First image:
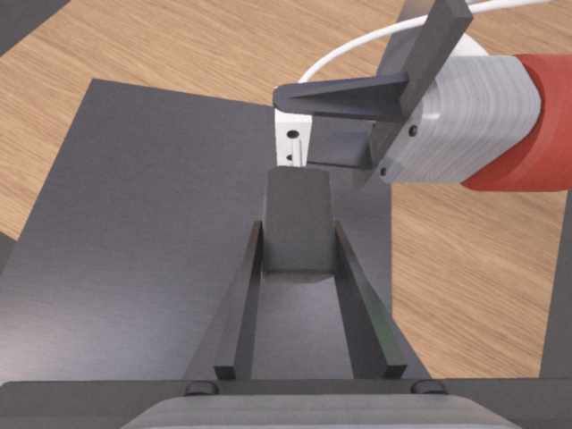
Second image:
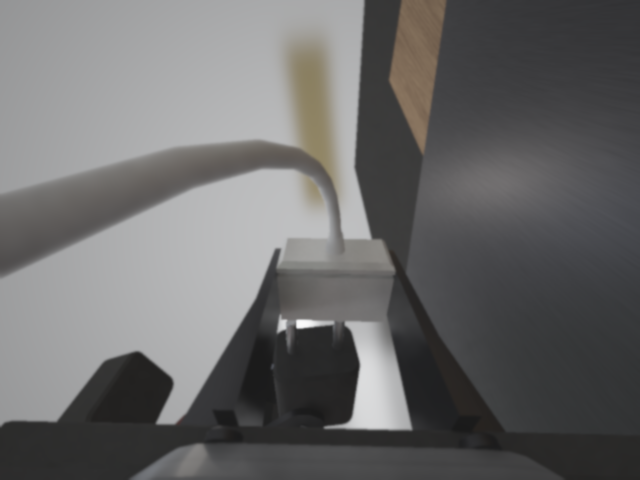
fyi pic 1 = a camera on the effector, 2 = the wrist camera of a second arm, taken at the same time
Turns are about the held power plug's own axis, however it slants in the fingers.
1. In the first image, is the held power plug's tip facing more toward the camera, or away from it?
Away
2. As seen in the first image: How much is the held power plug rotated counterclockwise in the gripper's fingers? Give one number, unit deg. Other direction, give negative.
-8
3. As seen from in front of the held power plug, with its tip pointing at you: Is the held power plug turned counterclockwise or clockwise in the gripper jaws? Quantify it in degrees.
Counterclockwise, 8°
